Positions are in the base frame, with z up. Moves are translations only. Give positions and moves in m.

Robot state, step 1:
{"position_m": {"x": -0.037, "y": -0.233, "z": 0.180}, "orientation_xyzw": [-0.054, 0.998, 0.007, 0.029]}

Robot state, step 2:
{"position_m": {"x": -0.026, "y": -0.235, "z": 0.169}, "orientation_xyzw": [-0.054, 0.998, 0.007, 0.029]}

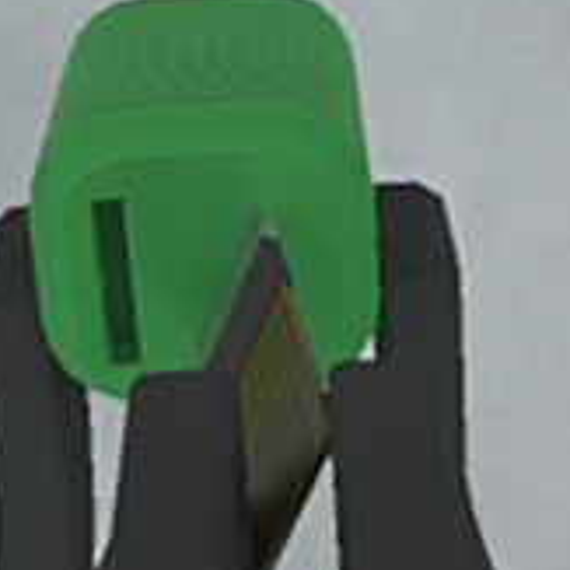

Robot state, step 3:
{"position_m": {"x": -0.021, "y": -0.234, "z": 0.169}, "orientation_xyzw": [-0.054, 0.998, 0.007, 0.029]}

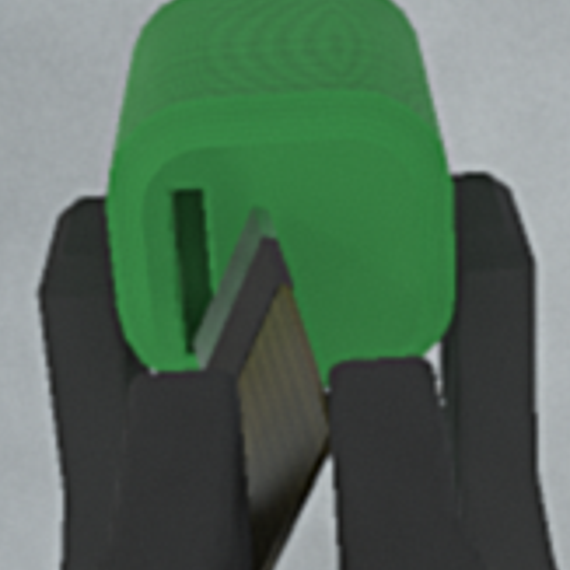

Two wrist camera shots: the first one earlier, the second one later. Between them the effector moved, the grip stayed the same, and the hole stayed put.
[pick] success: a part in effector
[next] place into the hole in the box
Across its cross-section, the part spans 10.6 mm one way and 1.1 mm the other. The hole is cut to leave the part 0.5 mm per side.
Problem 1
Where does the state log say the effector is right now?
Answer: {"x": -0.021, "y": -0.234, "z": 0.169}
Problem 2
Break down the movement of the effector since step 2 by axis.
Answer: {"x": 0.005, "y": 0.001, "z": 0.000}
